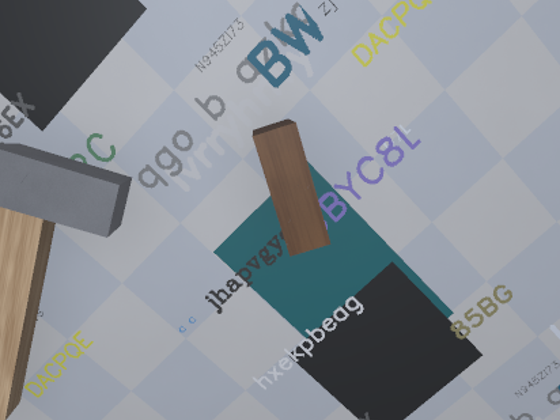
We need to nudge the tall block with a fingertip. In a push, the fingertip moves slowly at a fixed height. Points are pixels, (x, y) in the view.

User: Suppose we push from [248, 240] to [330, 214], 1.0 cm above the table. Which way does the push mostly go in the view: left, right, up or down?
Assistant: right

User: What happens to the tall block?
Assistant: It slides, and turns counterclockwise by about 35° (seen from above).
